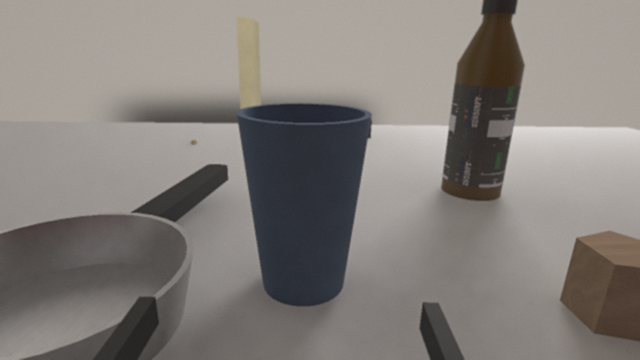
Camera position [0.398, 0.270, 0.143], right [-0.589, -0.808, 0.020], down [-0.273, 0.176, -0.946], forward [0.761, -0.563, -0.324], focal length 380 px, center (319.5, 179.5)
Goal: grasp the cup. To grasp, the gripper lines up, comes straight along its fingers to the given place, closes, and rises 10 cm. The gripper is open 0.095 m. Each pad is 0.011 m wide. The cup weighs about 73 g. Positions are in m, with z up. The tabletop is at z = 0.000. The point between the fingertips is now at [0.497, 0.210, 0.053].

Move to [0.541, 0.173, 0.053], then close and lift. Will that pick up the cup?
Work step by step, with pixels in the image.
Open fingertips: [212, 236] and [400, 240]
Their height above the table: 0.053 m
Way in: clear.
Between the pads: nothing. They close 0.009 m short of it.
Answer: No
